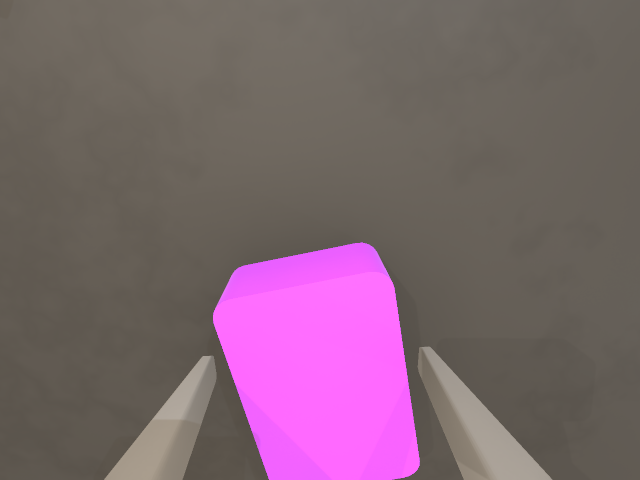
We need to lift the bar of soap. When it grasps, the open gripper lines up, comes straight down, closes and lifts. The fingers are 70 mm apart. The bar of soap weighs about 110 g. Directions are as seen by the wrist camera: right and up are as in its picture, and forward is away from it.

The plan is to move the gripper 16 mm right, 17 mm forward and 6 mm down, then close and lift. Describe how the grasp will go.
A finger hits the bar of soap on the way in.

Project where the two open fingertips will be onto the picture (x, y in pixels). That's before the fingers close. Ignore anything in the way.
[269, 366] and [446, 358]
